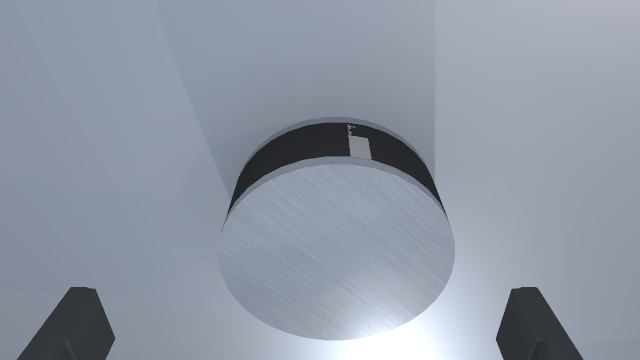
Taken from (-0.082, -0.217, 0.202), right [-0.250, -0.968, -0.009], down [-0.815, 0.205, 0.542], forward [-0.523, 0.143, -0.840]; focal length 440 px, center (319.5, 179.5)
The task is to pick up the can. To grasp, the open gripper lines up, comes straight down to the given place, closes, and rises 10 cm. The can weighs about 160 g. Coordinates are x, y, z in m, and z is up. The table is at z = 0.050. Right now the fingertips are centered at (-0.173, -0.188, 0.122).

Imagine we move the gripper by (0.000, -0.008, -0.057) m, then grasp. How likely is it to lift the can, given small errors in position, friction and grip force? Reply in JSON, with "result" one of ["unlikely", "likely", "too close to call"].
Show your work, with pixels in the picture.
Open fingertips: (188, 189) and (472, 188)
Their height above the table: 0.015 m
Way in: clear.
The fingers overlap it by 0.020 m from their tips.
Width at the pads: 0.081 m
Once gripped, the pads press on it about 10° from head-on.
Weight: about 160 g
Center of mass: (335, 233), 0.019 m horizontally from the middle of where it's gripped
The pads can hold that.
Answer: {"result": "likely"}

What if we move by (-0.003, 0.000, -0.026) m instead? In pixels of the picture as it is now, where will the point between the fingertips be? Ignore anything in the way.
(309, 255)

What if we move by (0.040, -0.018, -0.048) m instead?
(330, 93)

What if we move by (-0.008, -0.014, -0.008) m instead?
(359, 301)

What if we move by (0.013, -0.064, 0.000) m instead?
(551, 232)

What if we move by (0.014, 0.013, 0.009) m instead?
(232, 315)
